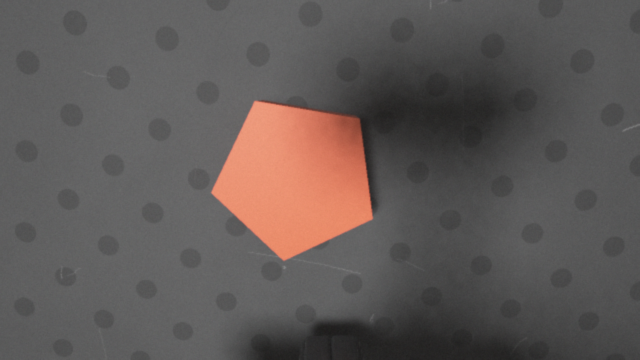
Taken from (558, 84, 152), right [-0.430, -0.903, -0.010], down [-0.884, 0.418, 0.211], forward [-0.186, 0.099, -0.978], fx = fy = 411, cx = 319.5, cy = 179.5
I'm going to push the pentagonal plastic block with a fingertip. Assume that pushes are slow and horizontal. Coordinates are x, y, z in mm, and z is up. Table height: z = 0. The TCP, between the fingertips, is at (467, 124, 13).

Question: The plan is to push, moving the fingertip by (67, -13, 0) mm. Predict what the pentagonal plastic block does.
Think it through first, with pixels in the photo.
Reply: The push goes from (331, 357) to (284, 189).
In the photo, it goes mostly up.
The center of mass is at (298, 175).
The push's line passes left of the center of mass.
Pushing up, left of the center of mass, turns it clockwise.
Answer: It slides, and turns clockwise by about 30° (seen from above).
